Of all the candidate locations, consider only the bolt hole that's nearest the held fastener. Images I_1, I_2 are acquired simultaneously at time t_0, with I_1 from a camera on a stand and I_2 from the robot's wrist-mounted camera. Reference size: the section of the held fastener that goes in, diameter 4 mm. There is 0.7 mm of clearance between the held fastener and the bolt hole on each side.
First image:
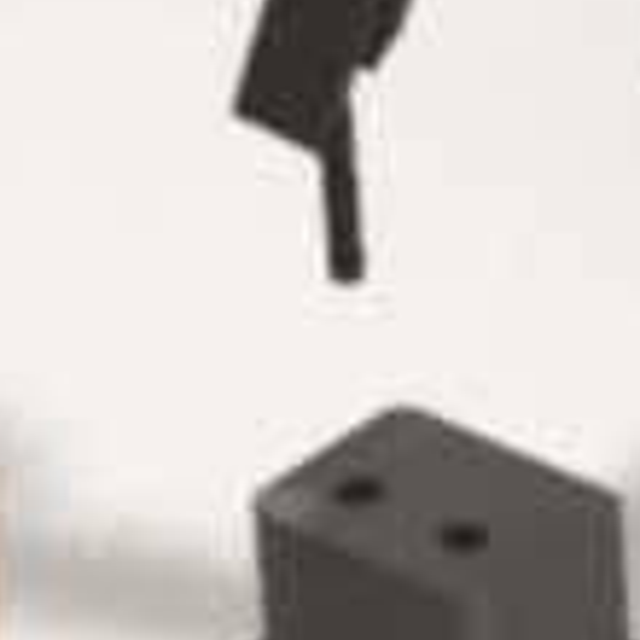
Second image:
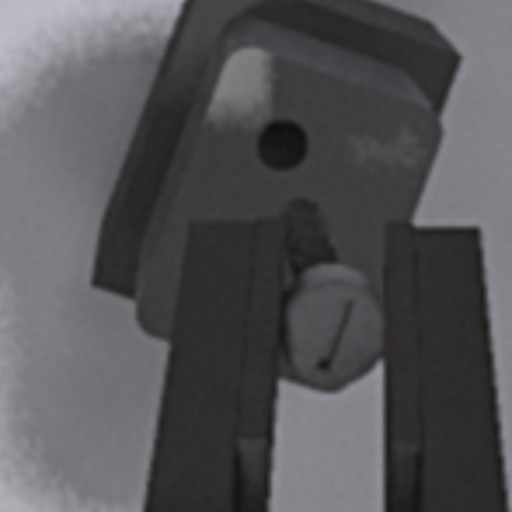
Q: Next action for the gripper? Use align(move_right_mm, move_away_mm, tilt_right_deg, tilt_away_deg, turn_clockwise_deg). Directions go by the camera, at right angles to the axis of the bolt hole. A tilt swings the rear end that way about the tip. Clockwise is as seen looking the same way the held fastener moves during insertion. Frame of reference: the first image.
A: align(-0.6, 0.1, 0, -1, 0)
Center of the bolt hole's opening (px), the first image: (359, 491)
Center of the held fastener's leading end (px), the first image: (347, 277)
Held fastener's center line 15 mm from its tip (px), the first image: (336, 142)
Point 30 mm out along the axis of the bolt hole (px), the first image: (337, 230)
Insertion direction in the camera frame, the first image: [-0.01, 0.80, 0.60]
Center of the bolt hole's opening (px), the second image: (282, 145)
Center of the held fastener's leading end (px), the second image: (301, 218)
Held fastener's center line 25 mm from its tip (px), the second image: (328, 312)
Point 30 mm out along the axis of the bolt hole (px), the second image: (304, 229)
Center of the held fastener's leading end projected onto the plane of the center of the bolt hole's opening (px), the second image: (283, 150)
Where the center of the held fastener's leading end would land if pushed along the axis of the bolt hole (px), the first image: (365, 492)
